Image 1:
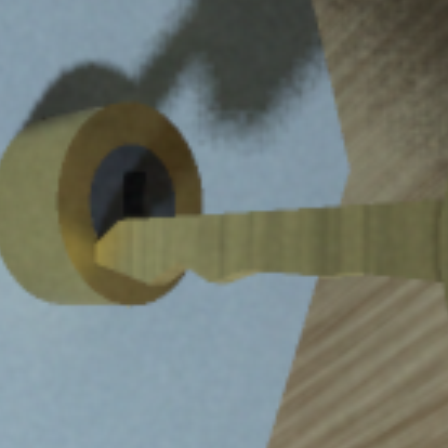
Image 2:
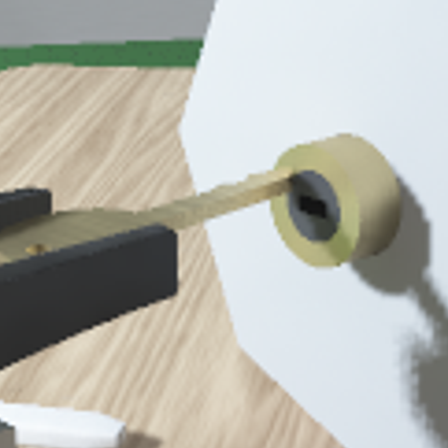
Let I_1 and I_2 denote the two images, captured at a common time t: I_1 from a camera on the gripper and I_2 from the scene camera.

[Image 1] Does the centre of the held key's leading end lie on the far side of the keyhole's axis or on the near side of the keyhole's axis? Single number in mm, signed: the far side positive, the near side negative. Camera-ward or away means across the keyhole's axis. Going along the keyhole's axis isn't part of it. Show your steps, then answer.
Image 1: leading end at (105,254), keyhole at (133,204)
Image 2: leading end at (289,176), keyhole at (313,206)
Let g be the gap along the axis, d the offset away from image 1's camera, and s the offset downward in image 1
s ≈ 4.9 mm
In image 1 it looks -3.0 mm out along the axis: 0.74 g + 0.67 d - 0.02 s = -3.0
In image 2 it looks -5.9 mm across the axis (down is positive): 0.96 d - 0.29 s = -5.9
Solving: g = 0.3 mm, d = -4.7 mm
Final answer: -4.7
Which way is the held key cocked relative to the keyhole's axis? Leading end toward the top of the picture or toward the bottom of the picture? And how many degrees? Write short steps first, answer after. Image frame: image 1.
Leading end at (105,254)
30 mm back along its center line: (420,244)
If it were straight, that would be at (408,243)
The difference has a component of 1.7 px toward the bottom of the picture
At about 13.07 px/mm, that's 1.7 / 13.07 = 0.1 mm
Its tail end leans asin(0.1 / 30) = 0° that way
Final answer: 0°
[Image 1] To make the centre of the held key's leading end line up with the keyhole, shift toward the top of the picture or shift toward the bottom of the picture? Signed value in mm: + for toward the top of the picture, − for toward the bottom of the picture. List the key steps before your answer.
Leading end at (105,254), keyhole at (133,204)
Gap along the axis ≈ 0.2 mm
Pushed straight in, it lands at (103,254)
Its miss has a component of 48.1 px toward the bottom of the picture
Scale that way ≈ 9.74 px/mm
Offset = 48.1 / 9.74 = 4.9 mm
Final answer: 4.9
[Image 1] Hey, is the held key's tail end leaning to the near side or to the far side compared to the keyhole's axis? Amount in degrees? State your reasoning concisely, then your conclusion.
If it were straight, the held key would be seen about 47° from end-on
It's seen about 50° from end-on
Its tail end leans 50 - 47 = 3° to the far side, so its leading end points to the near side
Final answer: 3° to the far side
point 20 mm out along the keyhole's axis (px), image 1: (316,188)
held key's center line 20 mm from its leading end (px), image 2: (200,206)
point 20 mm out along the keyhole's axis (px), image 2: (224,230)
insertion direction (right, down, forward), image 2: [0.81, -0.14, 0.57]
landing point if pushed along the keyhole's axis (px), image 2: (290,176)
